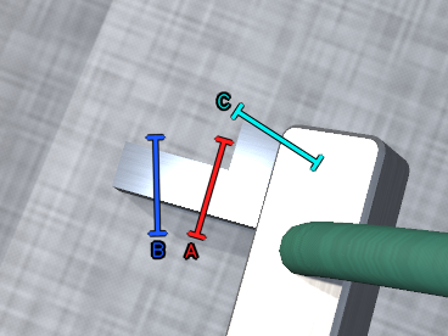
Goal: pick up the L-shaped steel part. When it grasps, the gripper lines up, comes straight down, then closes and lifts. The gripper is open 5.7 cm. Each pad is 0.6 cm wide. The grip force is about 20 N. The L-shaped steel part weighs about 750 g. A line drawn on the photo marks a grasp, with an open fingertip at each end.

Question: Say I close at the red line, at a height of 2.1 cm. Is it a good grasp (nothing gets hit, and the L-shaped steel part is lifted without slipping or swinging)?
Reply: Yes
